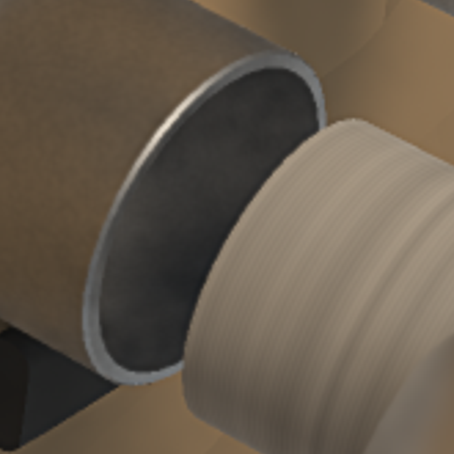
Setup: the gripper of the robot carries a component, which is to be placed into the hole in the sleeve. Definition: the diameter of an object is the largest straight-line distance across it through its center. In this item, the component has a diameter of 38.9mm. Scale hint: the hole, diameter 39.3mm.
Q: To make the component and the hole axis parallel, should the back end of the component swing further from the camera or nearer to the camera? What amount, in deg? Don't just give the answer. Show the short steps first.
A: Leading end at x=290, y=272
10 mm back along its center line: x=365, y=312
If it were straight, that would be at x=364, y=312
The difference has a component of 0.5 px further from the camera
At about 2.84 px/mm, that's 0.5 / 2.84 = 0.2 mm
Its back end leans asin(0.2 / 10) = 1° that way, so its leading end points nearer to the camera
So: 1° nearer

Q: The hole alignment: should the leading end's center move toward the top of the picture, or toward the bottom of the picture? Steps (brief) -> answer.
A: Leading end at x=290, y=272, hole at x=218, y=223
Gap along the axis ≈ 10.3 mm
Pushed straight in, it lands at x=216, y=232
Its miss has a component of 9.0 px toward the bottom of the picture
Scale that way ≈ 8.64 px/mm
Offset = 9.0 / 8.64 = 1.0 mm
So: Up

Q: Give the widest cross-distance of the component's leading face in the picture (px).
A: 339

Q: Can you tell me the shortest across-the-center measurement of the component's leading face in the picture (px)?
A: 126

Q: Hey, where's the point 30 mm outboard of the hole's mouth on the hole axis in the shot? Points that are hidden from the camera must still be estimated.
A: x=440, y=342

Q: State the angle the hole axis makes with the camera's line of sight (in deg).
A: 64
